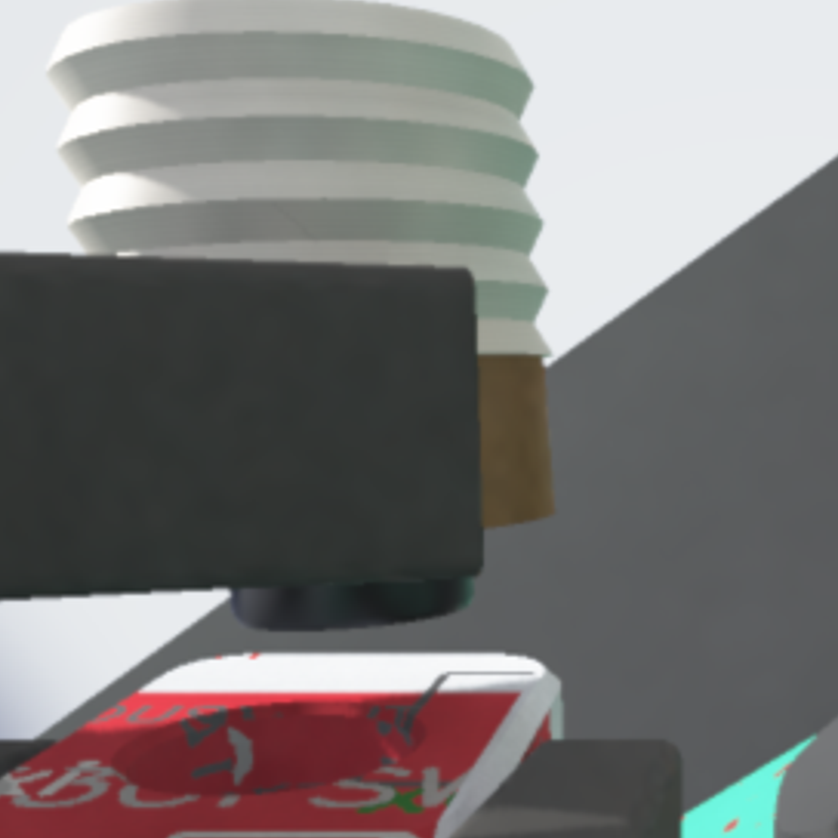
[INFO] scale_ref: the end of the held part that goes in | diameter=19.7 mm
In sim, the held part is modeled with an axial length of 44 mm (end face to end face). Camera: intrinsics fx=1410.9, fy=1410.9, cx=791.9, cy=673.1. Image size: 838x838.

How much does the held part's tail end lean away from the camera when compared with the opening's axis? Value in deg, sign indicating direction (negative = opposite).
5
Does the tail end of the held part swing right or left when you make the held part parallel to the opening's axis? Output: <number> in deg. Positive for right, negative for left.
1
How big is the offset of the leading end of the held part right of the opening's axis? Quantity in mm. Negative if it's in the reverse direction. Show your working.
Tip at [357, 612], opening at [273, 743]
Gap along the axis ≈ 9.7 mm
Pushed straight in, it lands at [366, 721]
Its miss has a component of 94.3 px right
Scale that way ≈ 12.52 px/mm
Offset = 94.3 / 12.52 = 7.5 mm
Answer: 7.5
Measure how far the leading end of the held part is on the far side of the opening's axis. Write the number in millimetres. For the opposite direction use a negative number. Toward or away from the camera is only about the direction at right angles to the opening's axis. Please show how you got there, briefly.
Tip at [357, 612], opening at [273, 743]
Gap along the axis ≈ 9.7 mm
Pushed straight in, it lands at [366, 721]
Its miss has a component of 13.2 px farther from the camera
Scale that way ≈ 3.5 px/mm
Offset = 13.2 / 3.5 = 3.8 mm
Answer: 3.8
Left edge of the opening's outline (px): [124, 758]
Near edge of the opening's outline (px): [273, 788]
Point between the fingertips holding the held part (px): [407, 393]
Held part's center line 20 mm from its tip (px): [331, 370]
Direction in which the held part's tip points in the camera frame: [0.04, 0.98, 0.20]
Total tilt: 5°
